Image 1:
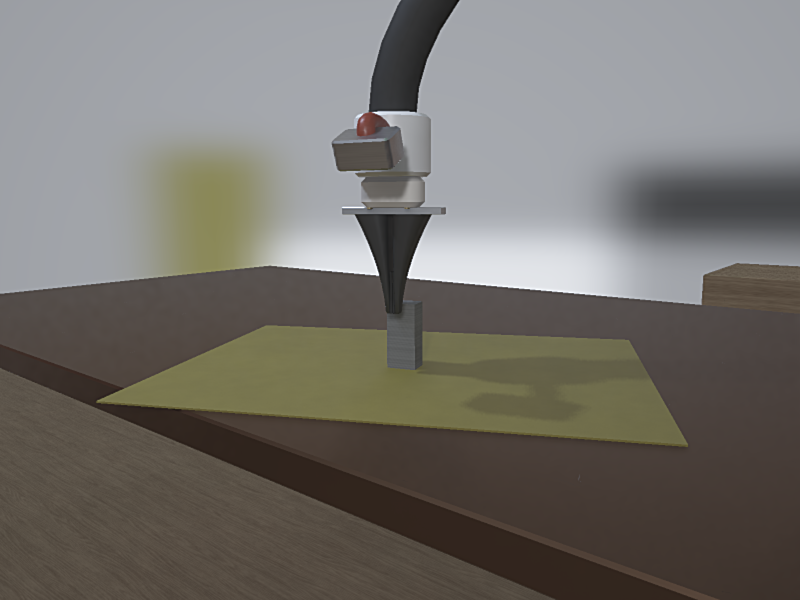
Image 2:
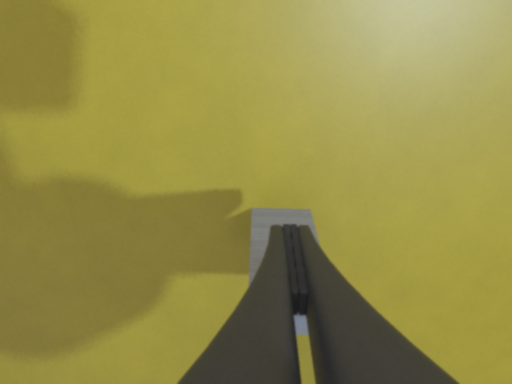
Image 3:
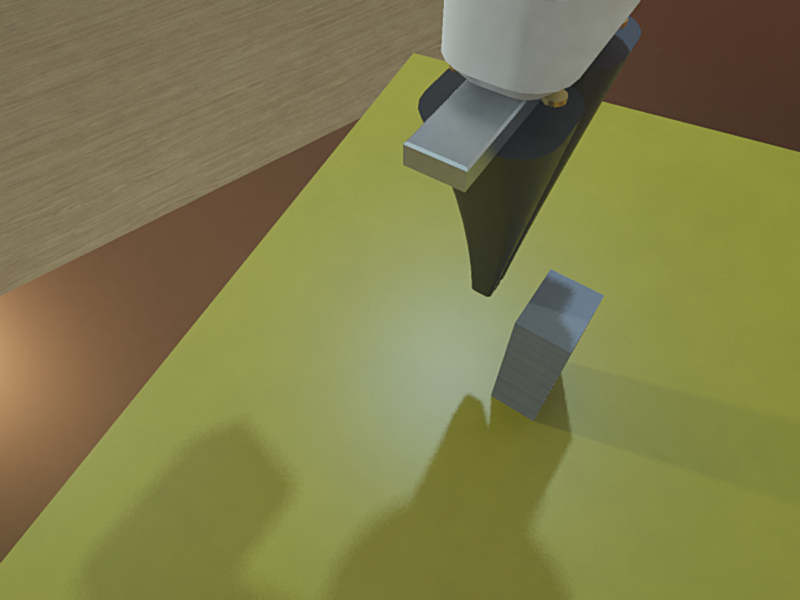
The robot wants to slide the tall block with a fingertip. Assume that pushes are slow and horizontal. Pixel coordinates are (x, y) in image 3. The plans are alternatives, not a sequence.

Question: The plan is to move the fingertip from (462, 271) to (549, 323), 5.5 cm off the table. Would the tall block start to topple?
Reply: Yes.

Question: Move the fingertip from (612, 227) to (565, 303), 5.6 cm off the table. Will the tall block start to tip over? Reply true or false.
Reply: true
